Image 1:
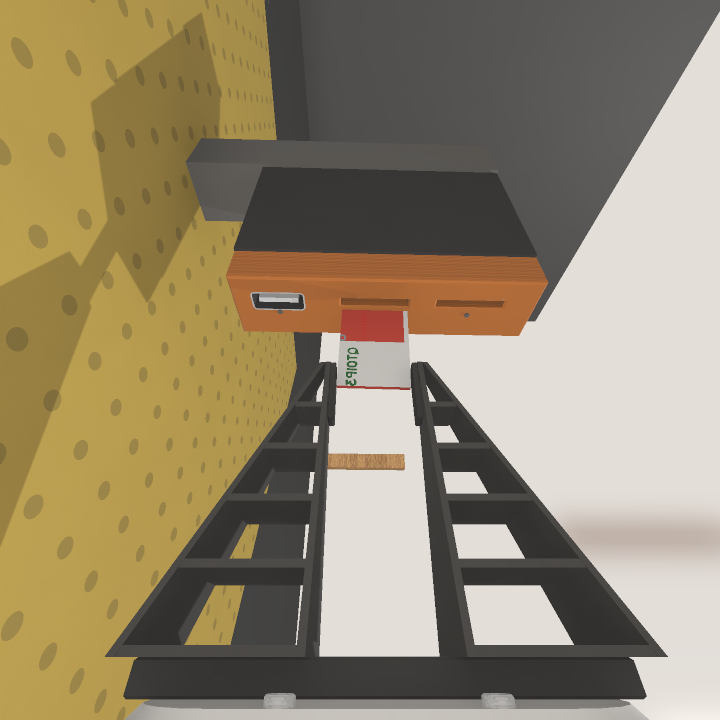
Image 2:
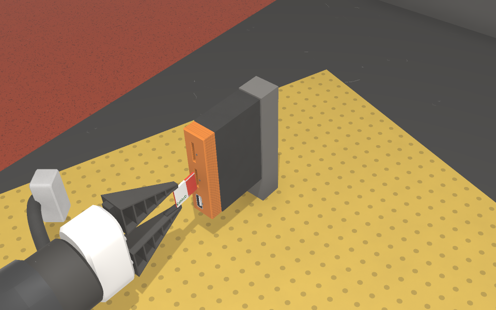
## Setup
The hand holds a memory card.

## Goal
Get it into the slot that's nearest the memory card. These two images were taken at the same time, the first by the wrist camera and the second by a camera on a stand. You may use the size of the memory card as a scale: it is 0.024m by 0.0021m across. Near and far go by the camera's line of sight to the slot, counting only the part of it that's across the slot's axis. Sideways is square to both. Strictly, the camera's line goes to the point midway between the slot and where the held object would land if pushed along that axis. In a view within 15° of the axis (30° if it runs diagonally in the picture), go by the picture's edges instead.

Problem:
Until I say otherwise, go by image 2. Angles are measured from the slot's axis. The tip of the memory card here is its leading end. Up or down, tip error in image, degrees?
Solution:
Up 5°
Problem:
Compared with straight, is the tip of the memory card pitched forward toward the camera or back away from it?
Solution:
The tip is pitched back away from the camera.
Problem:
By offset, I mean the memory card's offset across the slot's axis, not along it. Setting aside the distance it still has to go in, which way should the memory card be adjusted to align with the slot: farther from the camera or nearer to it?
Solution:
Farther
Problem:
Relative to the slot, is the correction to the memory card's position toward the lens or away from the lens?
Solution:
Away from the lens
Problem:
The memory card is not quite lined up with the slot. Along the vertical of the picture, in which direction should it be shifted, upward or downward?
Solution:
Upward
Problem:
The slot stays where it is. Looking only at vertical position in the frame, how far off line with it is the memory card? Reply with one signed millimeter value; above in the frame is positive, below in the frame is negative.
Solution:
-1.1 mm
